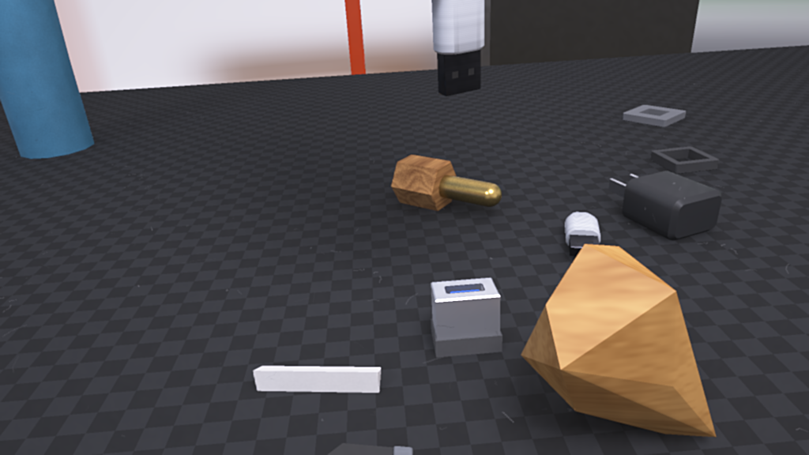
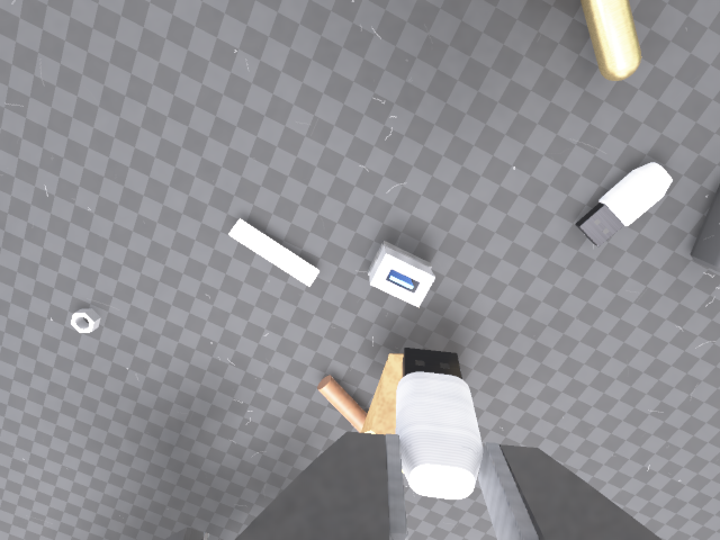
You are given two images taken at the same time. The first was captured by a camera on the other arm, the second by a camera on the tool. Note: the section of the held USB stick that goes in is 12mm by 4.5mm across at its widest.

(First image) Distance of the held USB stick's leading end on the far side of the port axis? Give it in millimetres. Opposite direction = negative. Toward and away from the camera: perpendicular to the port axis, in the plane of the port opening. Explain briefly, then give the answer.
The first image: tip at (459, 91), port at (464, 288)
The second image: tip at (429, 357), port at (402, 281)
Let g be the gap along the axis, d the offset away from the first image's camera, and s the offset to the right in the first image
s ≈ -0.2 mm
In the first image it looks 57.6 mm out along the axis: 0.89 g + 0.46 d = 57.6
In the second image it looks 0.7 mm across the axis (right is positive): 0.79 d + 0.61 s = 0.7
Solving: g = 64.2 mm, d = 1.0 mm
Answer: 1.0
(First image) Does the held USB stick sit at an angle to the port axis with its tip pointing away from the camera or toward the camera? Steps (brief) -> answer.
If it were straight, the held USB stick would be seen about 83° from end-on
It's seen about 74° from end-on
Its rear end leans 83 - 74 = 9° toward the camera, so its tip points away from the camera
Answer: away
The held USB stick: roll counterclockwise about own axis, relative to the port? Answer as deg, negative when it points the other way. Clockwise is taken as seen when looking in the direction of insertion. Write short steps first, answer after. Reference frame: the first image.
Across its tip, its midline runs from (441, 95) to (476, 87)
Matched to the port, that would run from (439, 93) to (479, 89)
So it's rolled about 22° counterclockwise
Answer: 22
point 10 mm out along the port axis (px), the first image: (463, 261)
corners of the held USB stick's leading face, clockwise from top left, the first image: (437, 93), (472, 85), (481, 89), (445, 96)
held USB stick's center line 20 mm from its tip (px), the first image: (458, 19)
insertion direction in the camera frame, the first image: [0.06, 0.93, 0.36]
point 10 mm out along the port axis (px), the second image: (405, 289)
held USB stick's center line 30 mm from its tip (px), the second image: (439, 464)
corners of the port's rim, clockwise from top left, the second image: (391, 268), (420, 282), (414, 293), (385, 279)
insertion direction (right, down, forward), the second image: [0.01, -0.26, 0.97]
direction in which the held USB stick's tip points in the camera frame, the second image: [0.10, -0.38, 0.92]
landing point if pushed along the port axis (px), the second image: (404, 278)
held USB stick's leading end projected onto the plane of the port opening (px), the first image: (463, 287)
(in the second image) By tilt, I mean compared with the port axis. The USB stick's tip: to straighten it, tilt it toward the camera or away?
Away, by 6°.
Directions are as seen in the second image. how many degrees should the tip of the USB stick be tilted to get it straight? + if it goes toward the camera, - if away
-6°
